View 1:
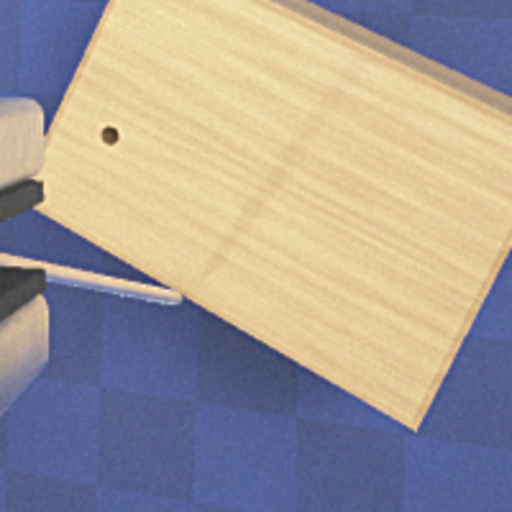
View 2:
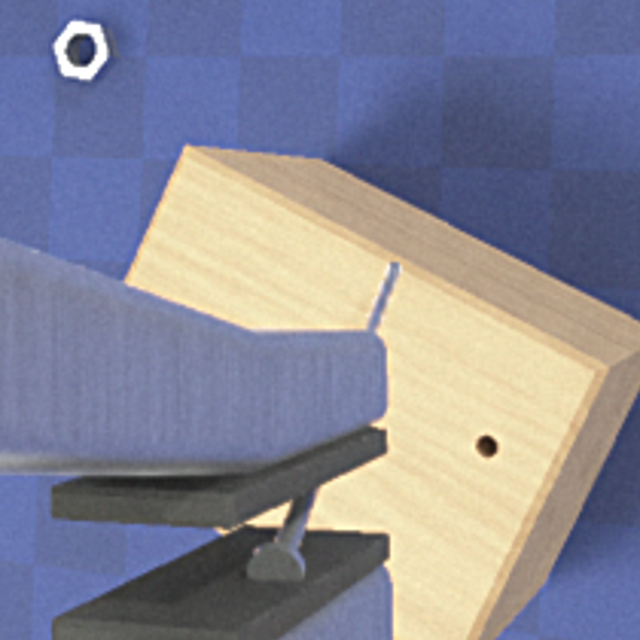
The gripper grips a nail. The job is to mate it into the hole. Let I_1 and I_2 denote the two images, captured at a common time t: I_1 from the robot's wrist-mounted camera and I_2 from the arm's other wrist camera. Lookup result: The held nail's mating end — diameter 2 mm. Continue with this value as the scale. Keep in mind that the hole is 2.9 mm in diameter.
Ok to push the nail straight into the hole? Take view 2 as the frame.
No. Tilt the nail's rear end 18° toward the top of the picture and 5° further from the camera, pivoting on its tip. Shift the nail 25.3 mm toward the bottom of the picture and 3.2 mm nearer to the camera. Then slide it straight in.

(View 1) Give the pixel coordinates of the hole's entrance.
(109, 135)

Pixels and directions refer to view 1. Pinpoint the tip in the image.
(182, 299)

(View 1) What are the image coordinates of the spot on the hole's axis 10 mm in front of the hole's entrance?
(92, 142)

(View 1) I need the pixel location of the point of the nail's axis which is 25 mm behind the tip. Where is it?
(111, 285)

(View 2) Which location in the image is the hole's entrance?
(487, 446)

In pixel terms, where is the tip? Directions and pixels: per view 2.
(397, 262)

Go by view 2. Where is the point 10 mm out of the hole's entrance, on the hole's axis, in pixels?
(466, 458)

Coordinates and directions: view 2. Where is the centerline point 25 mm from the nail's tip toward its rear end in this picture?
(371, 328)

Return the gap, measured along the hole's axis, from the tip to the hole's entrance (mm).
1.9

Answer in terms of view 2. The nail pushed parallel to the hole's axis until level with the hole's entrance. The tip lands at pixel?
(401, 262)

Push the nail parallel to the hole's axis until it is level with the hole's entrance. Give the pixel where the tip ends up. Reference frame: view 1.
(184, 296)

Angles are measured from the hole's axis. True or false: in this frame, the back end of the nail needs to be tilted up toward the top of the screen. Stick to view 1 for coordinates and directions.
False

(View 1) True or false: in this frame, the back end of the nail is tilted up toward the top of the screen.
True
